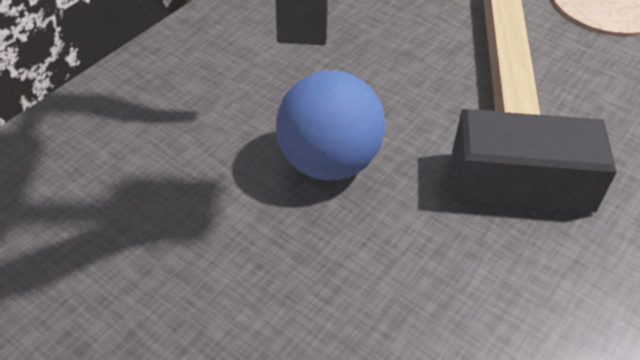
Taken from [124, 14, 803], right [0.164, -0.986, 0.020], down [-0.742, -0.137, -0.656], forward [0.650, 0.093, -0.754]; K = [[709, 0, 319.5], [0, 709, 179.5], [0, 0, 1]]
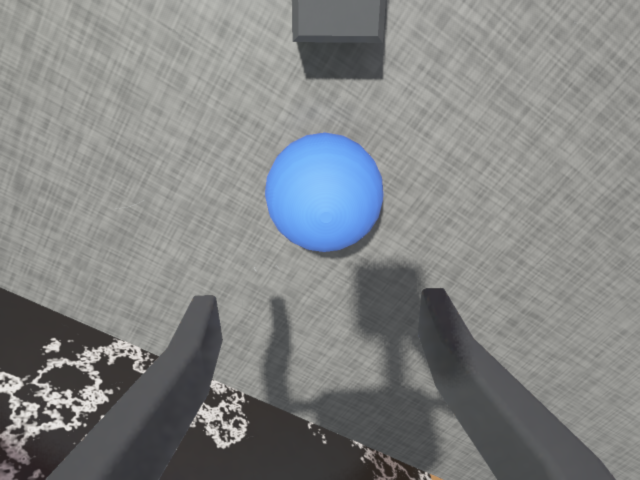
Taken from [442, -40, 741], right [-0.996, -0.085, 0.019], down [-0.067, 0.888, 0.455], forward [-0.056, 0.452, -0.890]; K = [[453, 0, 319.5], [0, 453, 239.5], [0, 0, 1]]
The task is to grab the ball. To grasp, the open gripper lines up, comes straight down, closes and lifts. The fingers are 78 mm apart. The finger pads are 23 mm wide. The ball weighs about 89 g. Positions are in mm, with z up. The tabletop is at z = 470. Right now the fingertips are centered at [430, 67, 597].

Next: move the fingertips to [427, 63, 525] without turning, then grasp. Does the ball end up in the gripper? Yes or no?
No

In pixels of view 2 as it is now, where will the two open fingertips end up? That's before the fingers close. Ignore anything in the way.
[248, 230] and [396, 226]

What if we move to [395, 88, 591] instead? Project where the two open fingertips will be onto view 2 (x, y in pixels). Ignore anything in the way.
[305, 355] and [487, 349]

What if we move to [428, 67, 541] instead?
[242, 251] and [398, 246]

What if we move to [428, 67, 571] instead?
[233, 283] and [409, 277]

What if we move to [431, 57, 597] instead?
[214, 299] and [419, 292]

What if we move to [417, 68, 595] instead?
[252, 319] and [448, 313]

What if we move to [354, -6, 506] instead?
[400, 102] and [553, 97]

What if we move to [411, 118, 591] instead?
[265, 404] and [436, 398]
